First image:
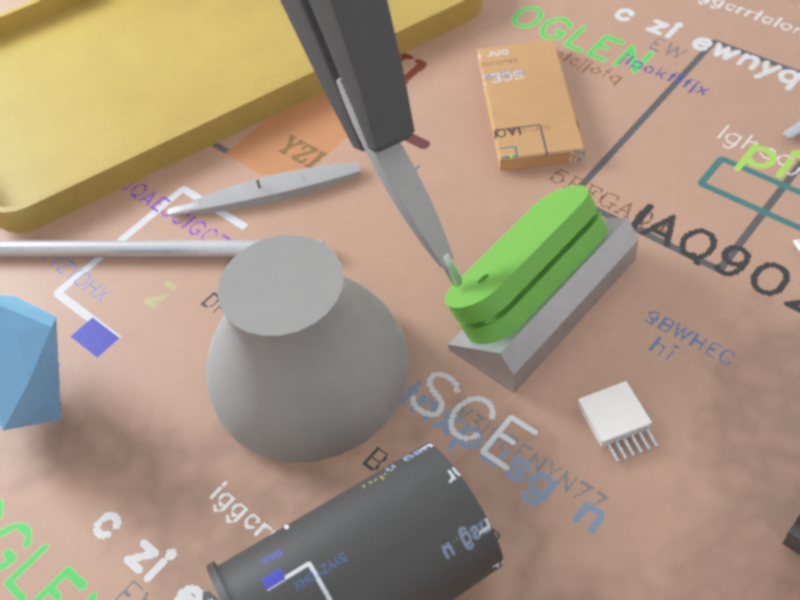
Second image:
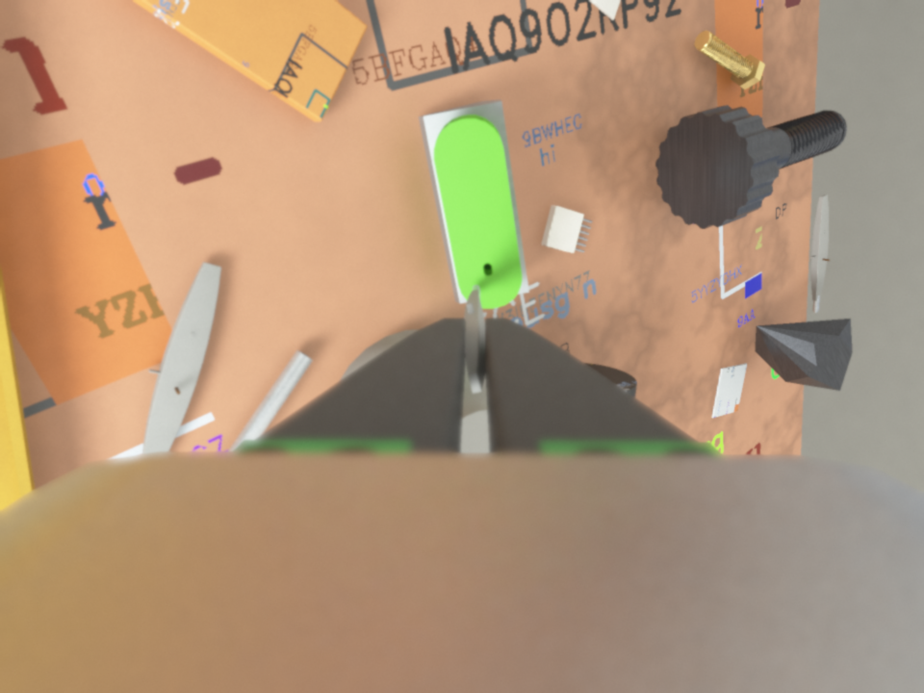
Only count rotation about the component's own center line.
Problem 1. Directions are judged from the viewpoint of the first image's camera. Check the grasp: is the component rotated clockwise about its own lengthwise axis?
no

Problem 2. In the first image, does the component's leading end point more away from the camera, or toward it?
away

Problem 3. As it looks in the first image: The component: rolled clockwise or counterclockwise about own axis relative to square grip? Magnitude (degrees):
counterclockwise, 13°

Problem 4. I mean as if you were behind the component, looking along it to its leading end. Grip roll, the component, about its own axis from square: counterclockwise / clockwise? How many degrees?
counterclockwise, 13°

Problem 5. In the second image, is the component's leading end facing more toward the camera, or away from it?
away

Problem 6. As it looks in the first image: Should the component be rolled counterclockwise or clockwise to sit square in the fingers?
clockwise
